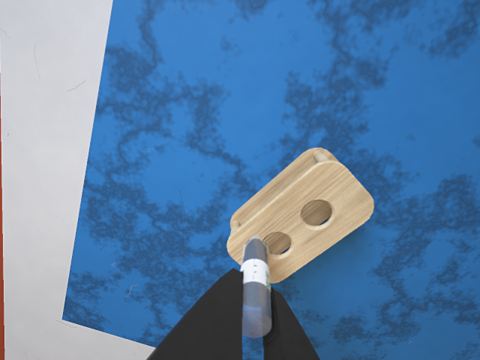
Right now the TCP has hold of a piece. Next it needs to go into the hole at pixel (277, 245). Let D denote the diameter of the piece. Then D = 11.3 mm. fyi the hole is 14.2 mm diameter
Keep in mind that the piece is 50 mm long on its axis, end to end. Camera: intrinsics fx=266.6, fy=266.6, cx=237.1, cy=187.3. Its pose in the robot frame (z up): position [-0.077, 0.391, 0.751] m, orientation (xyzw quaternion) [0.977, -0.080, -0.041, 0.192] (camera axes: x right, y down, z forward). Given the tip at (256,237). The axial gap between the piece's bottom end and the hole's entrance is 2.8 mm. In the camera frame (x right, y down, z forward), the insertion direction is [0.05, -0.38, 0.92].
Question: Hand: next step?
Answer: Shift the piece 9.8 mm right and 7.6 mm farther from the camera. Then push it straight in.
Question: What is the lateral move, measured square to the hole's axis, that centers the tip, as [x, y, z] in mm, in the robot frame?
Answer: [9.4, -8.1, 0.0]
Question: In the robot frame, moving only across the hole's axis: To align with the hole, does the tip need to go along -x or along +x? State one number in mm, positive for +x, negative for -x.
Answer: 9.4
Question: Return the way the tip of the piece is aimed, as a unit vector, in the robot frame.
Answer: [0.03, -0.03, -1.00]
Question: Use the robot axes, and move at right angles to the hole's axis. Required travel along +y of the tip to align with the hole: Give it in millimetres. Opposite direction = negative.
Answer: -8.1
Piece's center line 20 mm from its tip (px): (255,263)
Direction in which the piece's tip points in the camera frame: [0.09, -0.36, 0.93]
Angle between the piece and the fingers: 3°
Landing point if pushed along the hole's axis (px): (256,234)
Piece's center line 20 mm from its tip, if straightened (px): (257,264)
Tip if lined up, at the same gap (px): (277,249)
